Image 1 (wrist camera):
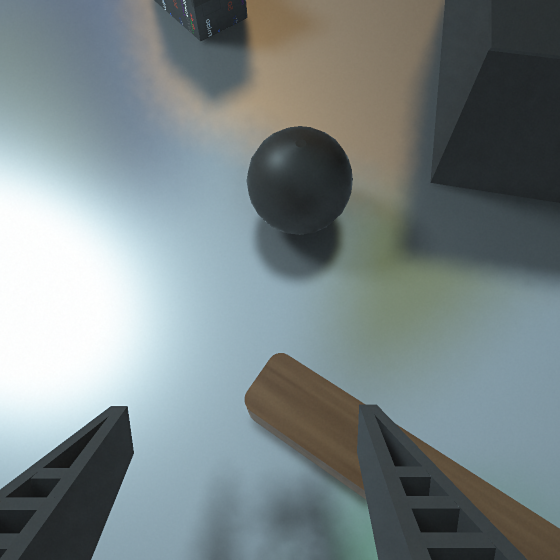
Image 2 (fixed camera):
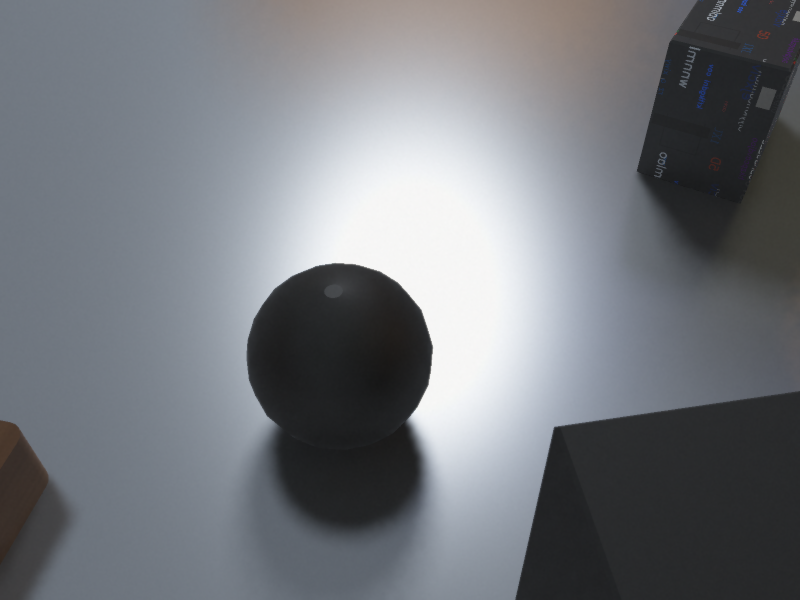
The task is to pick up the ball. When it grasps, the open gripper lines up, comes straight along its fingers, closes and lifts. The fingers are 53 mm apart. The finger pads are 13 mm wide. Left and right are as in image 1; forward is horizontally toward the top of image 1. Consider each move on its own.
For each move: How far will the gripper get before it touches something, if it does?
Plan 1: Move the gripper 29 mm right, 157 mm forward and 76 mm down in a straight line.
About 136 mm
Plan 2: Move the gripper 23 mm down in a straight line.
All the way
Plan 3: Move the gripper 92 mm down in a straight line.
About 68 mm
